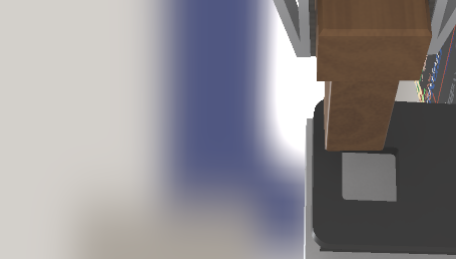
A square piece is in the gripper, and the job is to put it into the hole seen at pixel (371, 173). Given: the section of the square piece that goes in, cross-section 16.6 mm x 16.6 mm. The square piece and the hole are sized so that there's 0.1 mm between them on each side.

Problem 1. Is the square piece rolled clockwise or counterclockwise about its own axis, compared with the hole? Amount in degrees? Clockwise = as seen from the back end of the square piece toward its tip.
counterclockwise, 2°

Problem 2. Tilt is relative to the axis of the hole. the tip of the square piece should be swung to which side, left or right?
left

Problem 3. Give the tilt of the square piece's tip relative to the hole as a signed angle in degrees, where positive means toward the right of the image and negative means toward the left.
+5°

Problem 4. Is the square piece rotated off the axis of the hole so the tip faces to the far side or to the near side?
near side

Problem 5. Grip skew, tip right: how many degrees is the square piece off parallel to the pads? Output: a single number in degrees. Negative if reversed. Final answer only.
-2

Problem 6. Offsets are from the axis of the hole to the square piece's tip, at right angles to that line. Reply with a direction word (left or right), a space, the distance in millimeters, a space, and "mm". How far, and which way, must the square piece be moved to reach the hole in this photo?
right 9.6 mm

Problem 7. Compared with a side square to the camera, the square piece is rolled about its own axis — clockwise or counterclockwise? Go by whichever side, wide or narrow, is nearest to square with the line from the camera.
counterclockwise

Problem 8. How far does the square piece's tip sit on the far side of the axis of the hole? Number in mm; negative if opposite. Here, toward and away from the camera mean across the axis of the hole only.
9.7

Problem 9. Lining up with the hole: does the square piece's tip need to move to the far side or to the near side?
near side
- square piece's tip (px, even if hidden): (352, 127)
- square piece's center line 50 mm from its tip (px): (369, 11)
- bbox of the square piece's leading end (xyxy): [327, 105, 379, 149]
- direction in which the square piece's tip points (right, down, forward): [-0.04, 0.37, 0.93]
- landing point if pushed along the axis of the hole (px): (350, 133)
